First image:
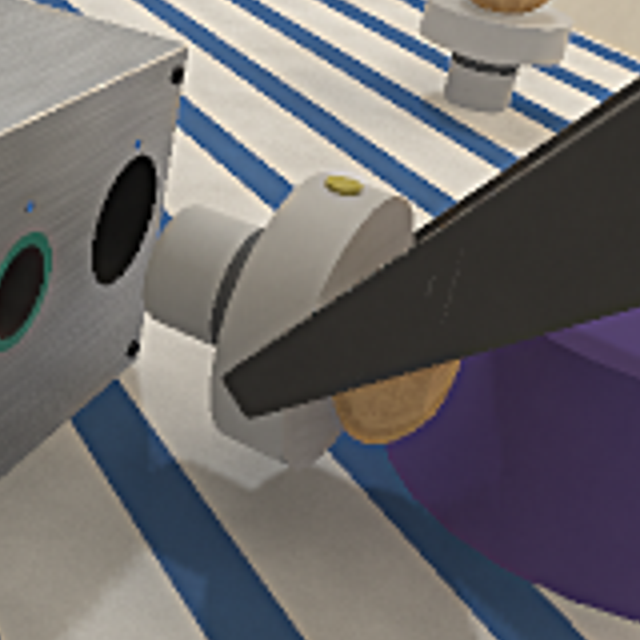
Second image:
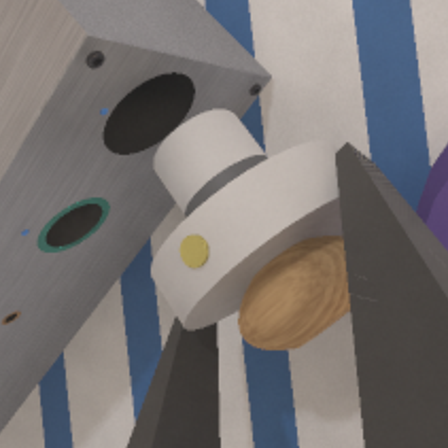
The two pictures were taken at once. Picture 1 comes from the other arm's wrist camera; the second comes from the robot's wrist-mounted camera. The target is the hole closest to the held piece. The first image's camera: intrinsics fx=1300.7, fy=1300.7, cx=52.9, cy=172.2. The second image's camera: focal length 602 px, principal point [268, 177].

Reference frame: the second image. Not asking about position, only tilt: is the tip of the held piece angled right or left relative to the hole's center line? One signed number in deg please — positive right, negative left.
+5
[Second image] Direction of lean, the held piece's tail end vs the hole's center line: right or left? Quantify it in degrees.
5° left
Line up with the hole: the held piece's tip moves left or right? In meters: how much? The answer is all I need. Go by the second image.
0.0042 m left
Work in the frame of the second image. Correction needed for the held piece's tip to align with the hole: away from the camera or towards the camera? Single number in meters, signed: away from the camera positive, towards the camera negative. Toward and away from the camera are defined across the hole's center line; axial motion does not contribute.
-0.0046
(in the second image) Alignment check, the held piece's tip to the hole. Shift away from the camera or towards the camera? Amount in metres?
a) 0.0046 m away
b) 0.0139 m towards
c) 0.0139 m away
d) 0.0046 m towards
d
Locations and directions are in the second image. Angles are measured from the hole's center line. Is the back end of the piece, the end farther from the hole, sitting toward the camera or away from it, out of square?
Away from it
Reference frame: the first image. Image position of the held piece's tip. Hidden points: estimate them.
[175, 261]
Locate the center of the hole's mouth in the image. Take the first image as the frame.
[125, 220]
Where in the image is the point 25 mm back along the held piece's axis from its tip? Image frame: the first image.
[281, 304]
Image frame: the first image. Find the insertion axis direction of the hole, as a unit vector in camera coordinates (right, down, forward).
[-0.86, -0.29, 0.43]
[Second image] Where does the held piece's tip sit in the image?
[194, 141]
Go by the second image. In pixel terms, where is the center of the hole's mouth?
[150, 115]
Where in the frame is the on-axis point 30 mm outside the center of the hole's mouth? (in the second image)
[218, 193]
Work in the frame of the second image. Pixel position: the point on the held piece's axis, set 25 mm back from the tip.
[246, 213]
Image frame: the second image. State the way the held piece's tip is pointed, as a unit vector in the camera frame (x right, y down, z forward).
[-0.58, -0.76, 0.30]
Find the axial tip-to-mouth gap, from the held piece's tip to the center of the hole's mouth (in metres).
0.0120
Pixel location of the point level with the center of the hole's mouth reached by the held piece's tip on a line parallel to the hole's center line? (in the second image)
[168, 112]
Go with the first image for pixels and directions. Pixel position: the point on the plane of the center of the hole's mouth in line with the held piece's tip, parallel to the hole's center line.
[125, 243]
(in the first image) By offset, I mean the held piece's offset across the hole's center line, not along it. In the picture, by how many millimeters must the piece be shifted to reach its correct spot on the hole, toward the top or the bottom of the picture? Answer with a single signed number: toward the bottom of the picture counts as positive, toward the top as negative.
-4.6 mm
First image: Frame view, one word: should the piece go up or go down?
up
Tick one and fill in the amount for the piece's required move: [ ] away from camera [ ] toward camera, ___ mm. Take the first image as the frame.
Toward camera, 4.2 mm
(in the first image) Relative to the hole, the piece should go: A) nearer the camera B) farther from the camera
A
